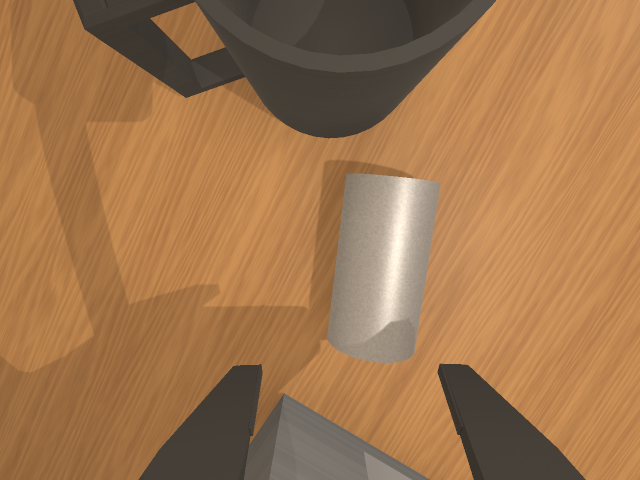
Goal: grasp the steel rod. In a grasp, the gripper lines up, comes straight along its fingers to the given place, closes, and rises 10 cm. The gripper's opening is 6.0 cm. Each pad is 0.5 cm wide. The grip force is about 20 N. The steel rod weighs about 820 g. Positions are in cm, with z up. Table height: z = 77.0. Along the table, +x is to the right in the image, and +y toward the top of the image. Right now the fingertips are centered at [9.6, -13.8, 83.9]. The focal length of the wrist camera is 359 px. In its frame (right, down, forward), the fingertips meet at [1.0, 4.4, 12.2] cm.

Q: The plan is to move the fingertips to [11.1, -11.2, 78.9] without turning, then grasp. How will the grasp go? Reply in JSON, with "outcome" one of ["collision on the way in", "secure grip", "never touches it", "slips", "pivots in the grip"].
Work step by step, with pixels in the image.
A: Open fingertips: [310, 264] and [437, 263]
Their height above the table: 1.9 cm
Way in: clear.
The fingers overlap it by 2.6 cm from their tips.
Width at the pads: 4.2 cm
Once gripped, the pads press on it about 5° from head-on.
Weight: about 820 g
Center of mass: [381, 262]
The pads can hold that.
Answer: {"outcome": "secure grip"}
